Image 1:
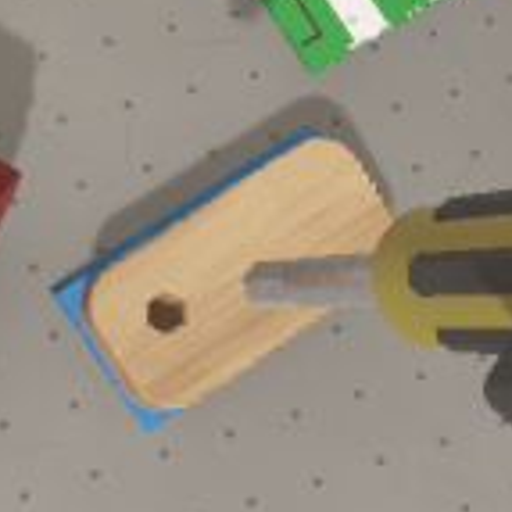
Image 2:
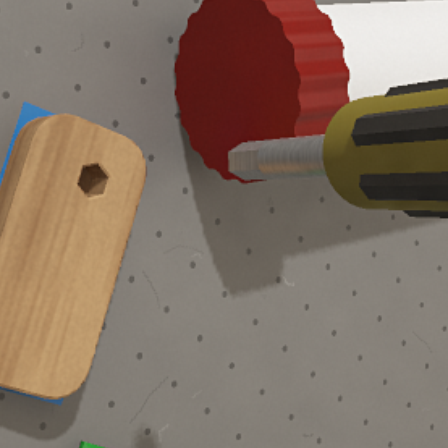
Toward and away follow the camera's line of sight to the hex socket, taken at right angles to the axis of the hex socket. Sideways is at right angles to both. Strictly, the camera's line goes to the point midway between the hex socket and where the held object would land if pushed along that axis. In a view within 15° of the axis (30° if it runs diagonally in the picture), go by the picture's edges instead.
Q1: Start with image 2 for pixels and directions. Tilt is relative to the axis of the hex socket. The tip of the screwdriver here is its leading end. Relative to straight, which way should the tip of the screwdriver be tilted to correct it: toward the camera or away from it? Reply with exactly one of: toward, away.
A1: toward
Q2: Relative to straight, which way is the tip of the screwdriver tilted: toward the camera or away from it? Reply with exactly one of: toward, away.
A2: away
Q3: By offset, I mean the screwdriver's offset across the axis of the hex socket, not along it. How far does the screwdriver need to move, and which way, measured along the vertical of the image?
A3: 2 mm toward the bottom
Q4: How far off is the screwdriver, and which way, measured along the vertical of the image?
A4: 2 mm toward the top
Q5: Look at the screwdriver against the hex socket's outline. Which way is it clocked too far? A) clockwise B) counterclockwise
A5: B
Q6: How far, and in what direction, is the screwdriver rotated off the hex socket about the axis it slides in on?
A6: 21 degrees counterclockwise
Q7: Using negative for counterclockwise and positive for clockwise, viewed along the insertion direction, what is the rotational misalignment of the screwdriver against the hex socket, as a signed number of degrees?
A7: -21°
